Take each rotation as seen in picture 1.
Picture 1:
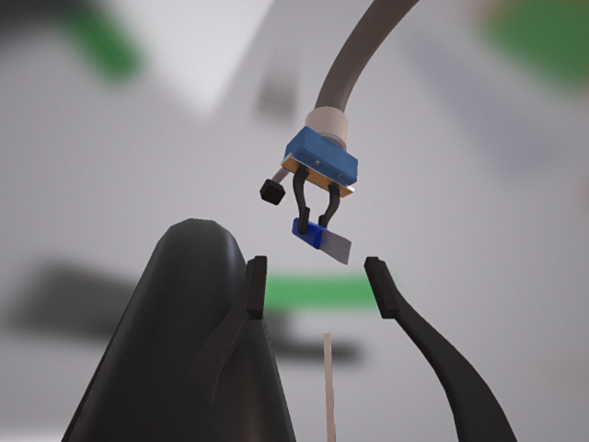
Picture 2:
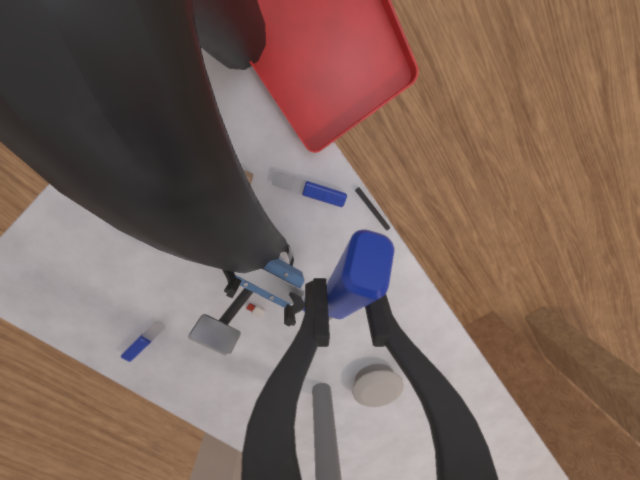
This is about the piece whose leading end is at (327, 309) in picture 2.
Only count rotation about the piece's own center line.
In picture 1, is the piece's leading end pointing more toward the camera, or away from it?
Toward

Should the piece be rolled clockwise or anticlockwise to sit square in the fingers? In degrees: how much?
Clockwise, 16°

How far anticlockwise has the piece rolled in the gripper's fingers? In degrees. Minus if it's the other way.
16
